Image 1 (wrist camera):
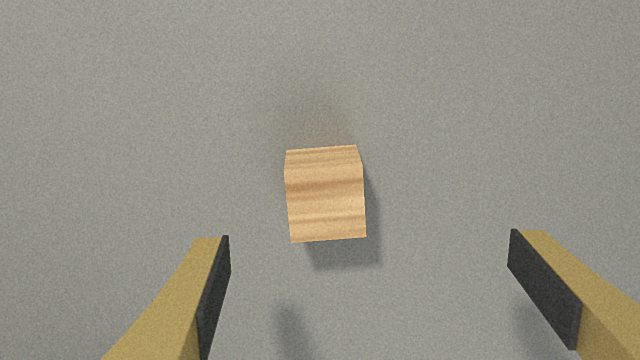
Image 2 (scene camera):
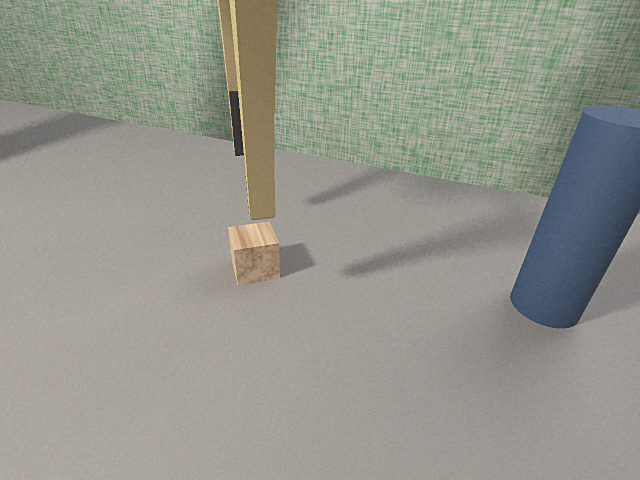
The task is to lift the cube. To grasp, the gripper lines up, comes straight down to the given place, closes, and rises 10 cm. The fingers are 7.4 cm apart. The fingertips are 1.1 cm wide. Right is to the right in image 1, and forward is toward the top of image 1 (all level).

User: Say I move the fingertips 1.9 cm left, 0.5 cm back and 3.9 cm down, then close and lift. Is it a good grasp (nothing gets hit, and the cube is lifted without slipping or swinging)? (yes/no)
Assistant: yes

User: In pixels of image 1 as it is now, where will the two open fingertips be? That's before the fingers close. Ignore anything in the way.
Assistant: [189, 214] and [410, 209]
